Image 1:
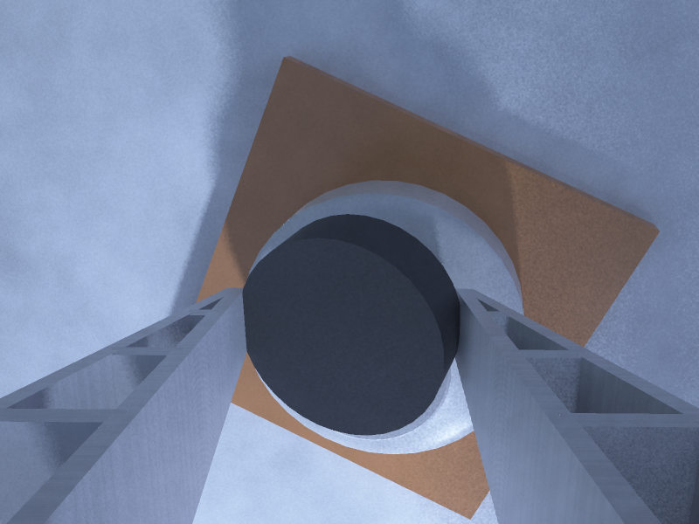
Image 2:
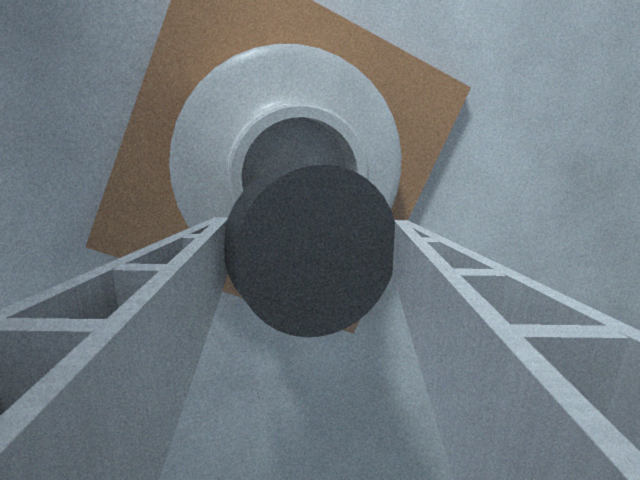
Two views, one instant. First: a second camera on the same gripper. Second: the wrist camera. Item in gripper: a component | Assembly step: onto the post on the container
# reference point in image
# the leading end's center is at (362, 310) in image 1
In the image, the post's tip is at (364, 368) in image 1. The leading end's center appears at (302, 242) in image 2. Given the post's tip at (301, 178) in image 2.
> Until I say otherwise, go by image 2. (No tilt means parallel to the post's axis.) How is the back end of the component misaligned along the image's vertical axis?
Tilted up

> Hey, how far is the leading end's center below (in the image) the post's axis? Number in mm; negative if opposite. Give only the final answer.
20
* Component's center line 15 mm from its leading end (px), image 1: (338, 338)
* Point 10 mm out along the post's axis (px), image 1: (357, 387)
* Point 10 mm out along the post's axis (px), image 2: (306, 182)
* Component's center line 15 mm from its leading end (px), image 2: (319, 252)
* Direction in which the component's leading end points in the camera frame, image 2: [-0.39, -0.19, 0.90]
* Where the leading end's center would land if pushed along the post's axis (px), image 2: (299, 237)
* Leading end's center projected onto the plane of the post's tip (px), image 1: (366, 300)

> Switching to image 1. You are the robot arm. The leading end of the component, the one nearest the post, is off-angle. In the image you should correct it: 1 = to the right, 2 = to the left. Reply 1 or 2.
2
